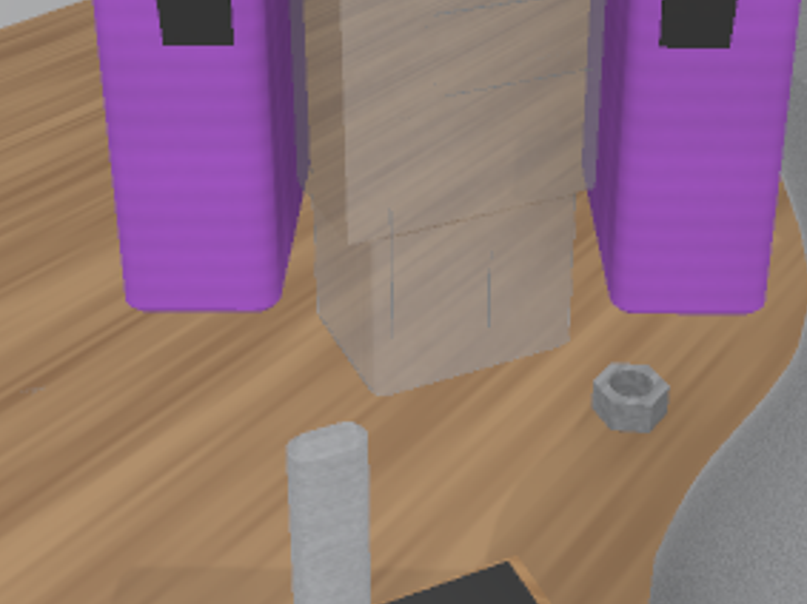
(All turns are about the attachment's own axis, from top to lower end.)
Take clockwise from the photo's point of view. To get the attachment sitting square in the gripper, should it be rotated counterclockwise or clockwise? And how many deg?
clockwise, 25.7 deg
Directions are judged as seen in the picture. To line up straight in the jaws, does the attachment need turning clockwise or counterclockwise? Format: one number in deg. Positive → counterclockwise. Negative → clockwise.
-25.7
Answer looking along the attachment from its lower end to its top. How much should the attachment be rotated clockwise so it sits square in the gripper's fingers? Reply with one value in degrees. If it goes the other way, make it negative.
-25.7
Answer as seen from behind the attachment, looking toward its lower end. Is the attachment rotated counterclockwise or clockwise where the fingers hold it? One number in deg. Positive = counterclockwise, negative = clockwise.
25.7
